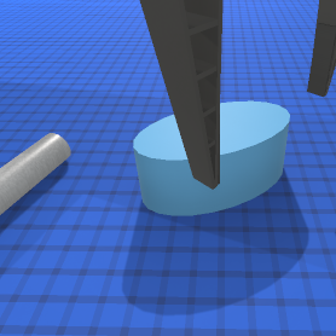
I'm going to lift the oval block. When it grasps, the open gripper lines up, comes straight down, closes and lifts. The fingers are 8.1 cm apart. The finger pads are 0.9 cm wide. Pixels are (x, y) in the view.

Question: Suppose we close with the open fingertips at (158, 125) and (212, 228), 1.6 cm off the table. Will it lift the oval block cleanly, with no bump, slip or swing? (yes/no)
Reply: yes
